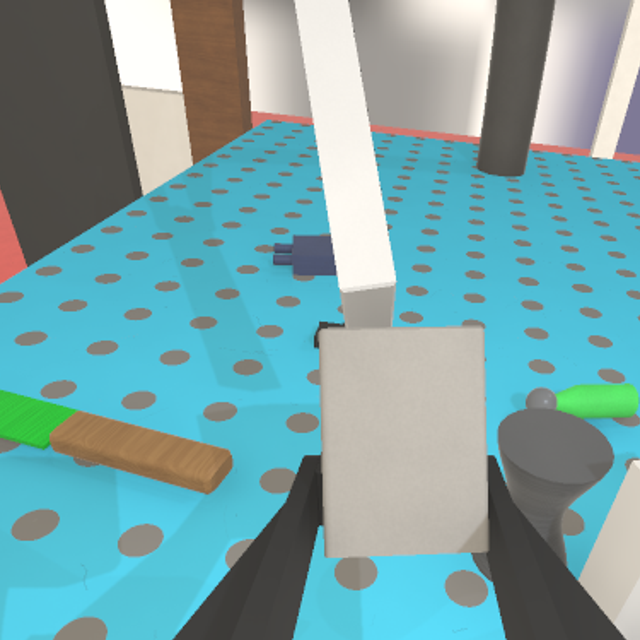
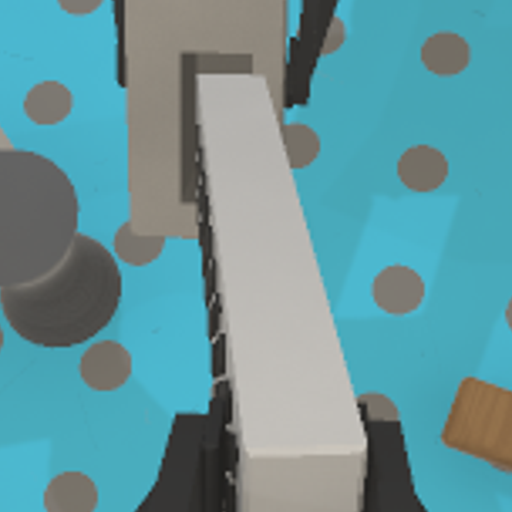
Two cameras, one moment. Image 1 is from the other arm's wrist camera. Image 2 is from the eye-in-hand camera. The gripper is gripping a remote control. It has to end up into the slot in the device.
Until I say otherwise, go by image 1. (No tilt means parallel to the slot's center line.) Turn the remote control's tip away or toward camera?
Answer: away
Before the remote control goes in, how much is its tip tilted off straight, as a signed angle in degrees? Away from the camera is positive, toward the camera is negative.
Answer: -9.2°
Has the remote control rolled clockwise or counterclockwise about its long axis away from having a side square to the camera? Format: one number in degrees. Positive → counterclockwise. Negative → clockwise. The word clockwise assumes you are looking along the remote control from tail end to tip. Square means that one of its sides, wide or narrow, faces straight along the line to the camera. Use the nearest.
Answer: 2.8
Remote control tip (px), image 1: (369, 311)
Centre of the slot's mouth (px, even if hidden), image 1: (384, 349)
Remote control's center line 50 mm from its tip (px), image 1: (342, 149)
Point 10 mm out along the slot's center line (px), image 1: (383, 313)
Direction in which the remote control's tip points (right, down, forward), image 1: [0.16, 0.98, -0.14]
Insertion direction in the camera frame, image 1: [0.02, 1.00, 0.01]
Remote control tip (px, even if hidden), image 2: (229, 145)
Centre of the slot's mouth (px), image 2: (215, 130)
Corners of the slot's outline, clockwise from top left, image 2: (179, 51), (253, 54), (250, 205), (180, 203)
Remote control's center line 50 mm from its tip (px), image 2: (246, 245)
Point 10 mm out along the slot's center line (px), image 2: (212, 139)
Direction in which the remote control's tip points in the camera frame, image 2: [-0.11, -0.54, 0.83]
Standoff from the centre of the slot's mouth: 11 mm
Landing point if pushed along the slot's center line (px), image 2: (232, 136)
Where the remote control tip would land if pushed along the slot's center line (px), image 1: (370, 350)
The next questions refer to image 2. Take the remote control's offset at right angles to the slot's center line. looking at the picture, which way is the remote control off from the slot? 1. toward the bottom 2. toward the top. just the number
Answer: 1
